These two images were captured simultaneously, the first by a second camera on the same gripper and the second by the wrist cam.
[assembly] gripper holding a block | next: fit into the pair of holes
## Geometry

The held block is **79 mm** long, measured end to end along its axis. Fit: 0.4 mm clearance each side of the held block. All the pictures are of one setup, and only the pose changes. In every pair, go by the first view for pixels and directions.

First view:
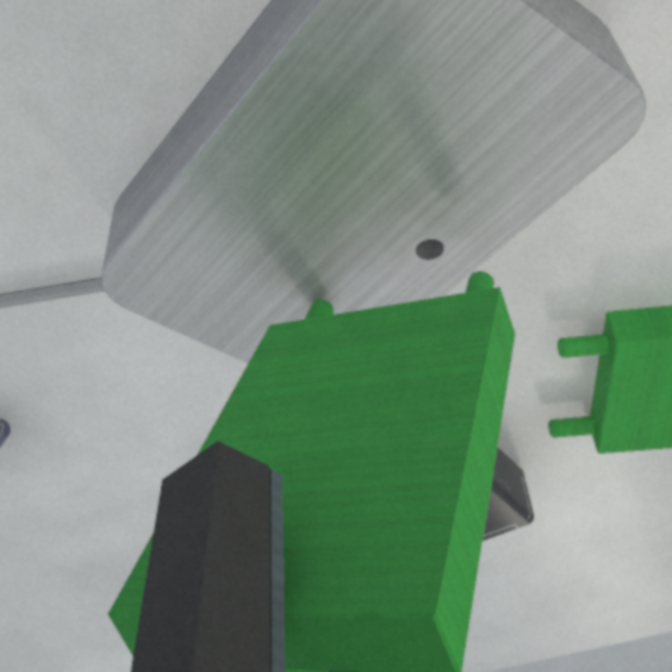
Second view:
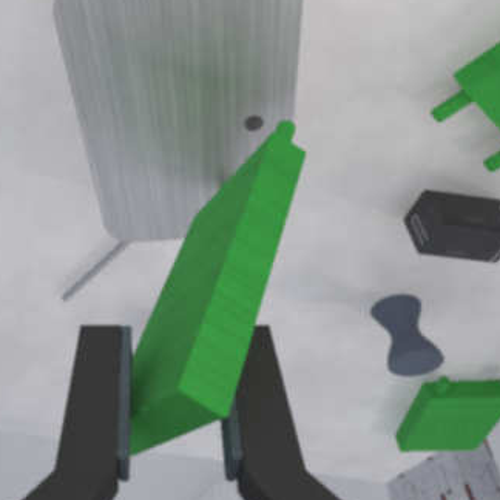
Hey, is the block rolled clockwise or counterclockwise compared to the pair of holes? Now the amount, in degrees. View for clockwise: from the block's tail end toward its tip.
30 deg clockwise
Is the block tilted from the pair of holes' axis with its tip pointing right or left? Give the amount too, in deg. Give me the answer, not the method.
16 deg right
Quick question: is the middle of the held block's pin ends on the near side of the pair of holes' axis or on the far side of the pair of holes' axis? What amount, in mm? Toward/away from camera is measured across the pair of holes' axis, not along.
4.4 mm to the near side
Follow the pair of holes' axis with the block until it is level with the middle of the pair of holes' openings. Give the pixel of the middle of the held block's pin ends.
(396, 279)

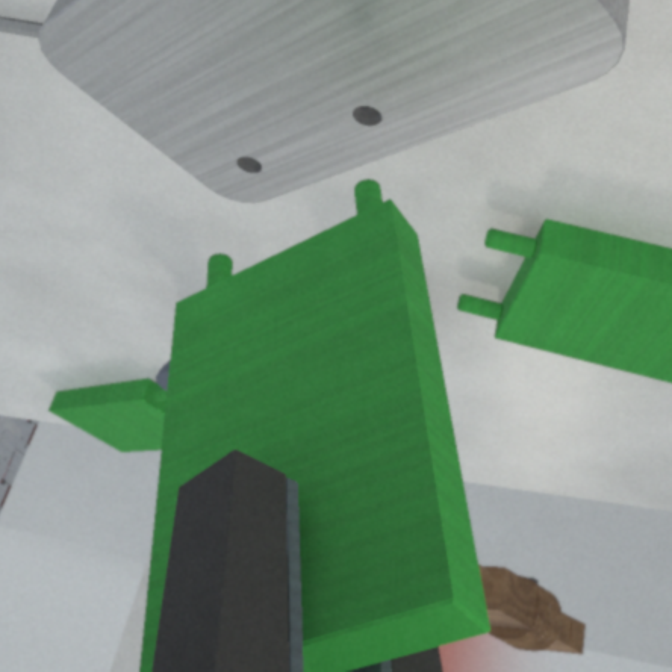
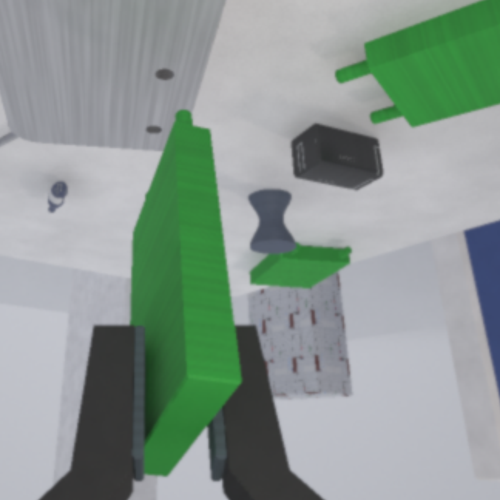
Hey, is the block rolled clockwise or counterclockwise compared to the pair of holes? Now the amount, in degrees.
10 deg clockwise
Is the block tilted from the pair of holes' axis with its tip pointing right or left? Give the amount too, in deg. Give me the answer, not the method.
13 deg left
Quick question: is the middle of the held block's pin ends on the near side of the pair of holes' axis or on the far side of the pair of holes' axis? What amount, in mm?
1.8 mm to the far side
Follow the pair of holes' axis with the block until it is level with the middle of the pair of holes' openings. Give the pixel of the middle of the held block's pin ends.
(314, 151)

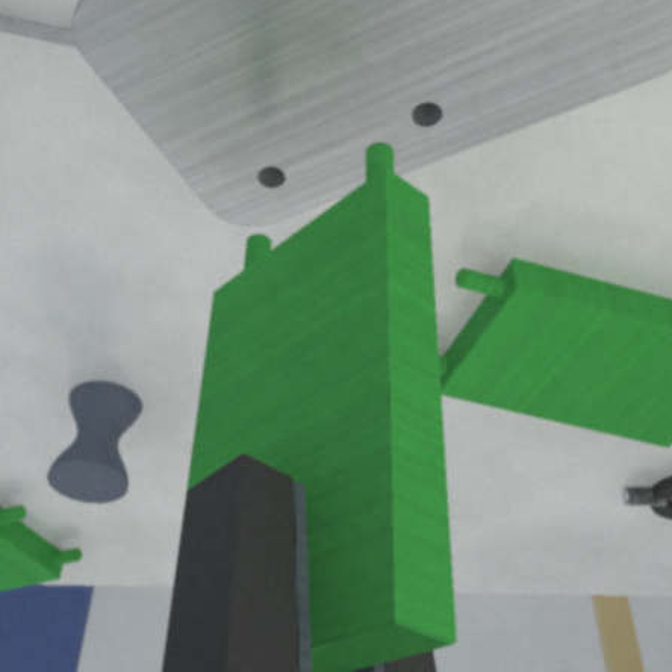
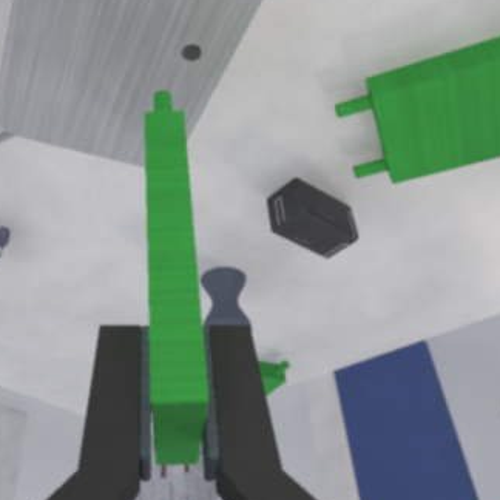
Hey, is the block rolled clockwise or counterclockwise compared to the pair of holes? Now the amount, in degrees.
20 deg counterclockwise
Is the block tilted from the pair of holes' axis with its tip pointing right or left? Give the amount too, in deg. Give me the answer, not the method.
1 deg right
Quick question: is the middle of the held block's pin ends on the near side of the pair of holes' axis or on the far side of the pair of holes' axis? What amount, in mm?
2.5 mm to the far side
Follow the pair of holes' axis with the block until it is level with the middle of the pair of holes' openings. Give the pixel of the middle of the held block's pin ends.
(317, 157)
